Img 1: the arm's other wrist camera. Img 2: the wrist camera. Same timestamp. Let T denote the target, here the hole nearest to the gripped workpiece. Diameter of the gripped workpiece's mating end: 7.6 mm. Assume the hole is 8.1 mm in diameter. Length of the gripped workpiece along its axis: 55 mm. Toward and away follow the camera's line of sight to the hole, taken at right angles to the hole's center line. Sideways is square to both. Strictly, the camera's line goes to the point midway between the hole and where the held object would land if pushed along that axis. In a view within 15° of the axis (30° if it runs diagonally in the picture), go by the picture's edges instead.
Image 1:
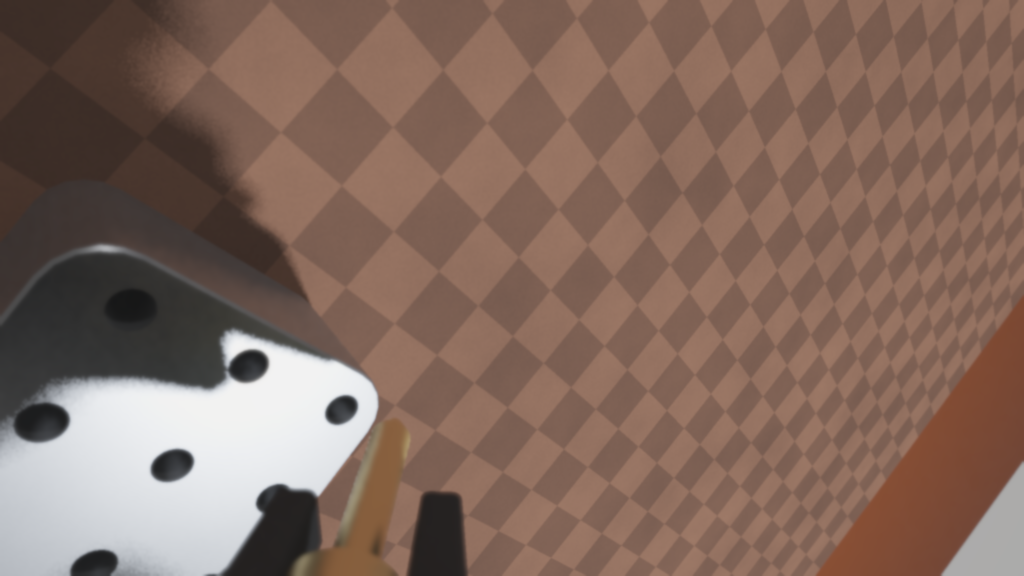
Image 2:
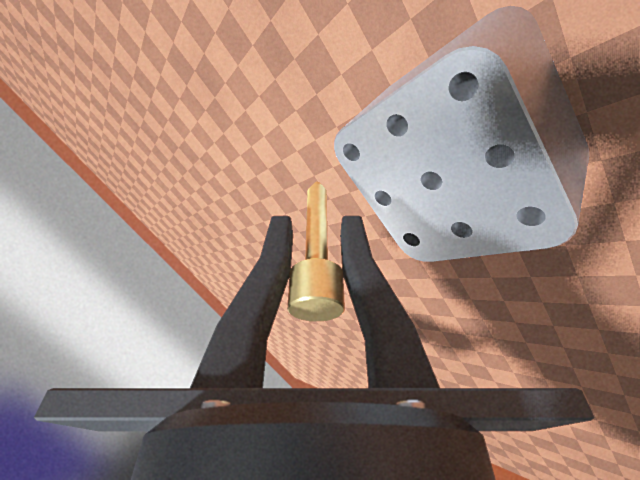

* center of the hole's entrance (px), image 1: (341, 410)
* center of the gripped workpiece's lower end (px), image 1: (394, 423)
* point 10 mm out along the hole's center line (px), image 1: (358, 434)
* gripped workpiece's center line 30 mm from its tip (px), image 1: (362, 533)
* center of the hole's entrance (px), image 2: (351, 152)
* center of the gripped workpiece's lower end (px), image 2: (317, 184)
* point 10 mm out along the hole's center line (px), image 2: (338, 164)
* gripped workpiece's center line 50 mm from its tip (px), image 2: (316, 297)
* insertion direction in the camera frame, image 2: [0.55, -0.65, 0.53]
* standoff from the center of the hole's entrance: 18 mm
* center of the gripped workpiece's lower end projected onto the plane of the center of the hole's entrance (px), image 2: (340, 161)
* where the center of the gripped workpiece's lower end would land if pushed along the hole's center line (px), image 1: (360, 380)

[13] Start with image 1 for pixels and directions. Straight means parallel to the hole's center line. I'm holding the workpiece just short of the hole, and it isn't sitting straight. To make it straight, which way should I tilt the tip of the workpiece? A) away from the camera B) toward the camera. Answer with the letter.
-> B

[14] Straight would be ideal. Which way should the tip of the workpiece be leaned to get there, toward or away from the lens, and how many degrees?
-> Toward the lens, 17.5°

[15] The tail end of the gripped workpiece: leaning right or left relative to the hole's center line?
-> left

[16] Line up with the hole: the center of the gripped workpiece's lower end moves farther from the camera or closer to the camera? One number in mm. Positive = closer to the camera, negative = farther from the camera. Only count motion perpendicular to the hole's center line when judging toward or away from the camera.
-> -4

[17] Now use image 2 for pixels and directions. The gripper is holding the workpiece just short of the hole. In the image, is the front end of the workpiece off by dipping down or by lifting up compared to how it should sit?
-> up

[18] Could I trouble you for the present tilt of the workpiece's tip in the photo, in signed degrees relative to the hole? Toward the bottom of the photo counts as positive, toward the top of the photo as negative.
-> -28.7°
